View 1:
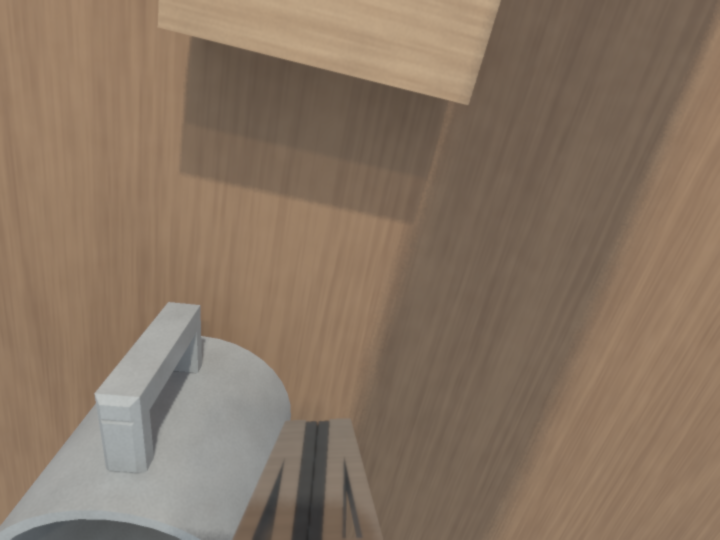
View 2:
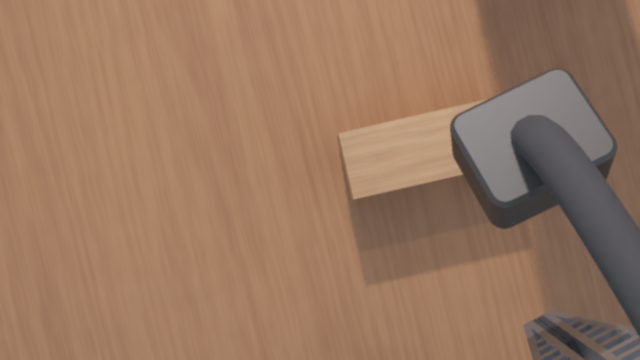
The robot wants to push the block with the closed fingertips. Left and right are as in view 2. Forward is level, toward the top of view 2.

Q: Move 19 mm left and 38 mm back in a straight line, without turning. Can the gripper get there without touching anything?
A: Yes
